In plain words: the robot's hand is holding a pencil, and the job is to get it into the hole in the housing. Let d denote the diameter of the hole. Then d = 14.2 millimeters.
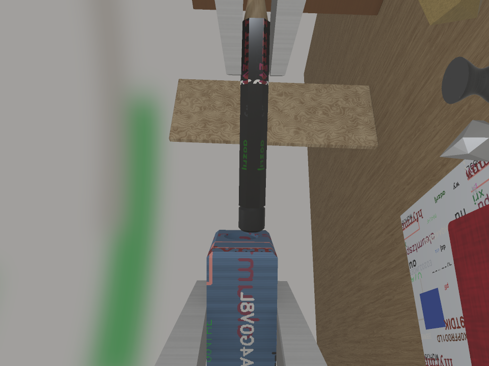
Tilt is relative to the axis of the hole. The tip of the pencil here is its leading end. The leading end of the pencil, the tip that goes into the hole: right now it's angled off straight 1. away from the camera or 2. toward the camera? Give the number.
1
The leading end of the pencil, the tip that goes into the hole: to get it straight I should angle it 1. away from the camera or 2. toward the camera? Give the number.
2
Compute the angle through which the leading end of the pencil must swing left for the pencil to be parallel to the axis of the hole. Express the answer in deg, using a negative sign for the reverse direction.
0
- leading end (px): [251, 229]
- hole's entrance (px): [241, 236]
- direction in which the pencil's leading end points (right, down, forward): [-0.02, 0.99, 0.16]
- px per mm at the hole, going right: 2.4
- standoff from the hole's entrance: 3 mm
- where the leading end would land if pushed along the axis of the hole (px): [251, 236]
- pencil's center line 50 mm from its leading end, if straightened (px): [252, 106]
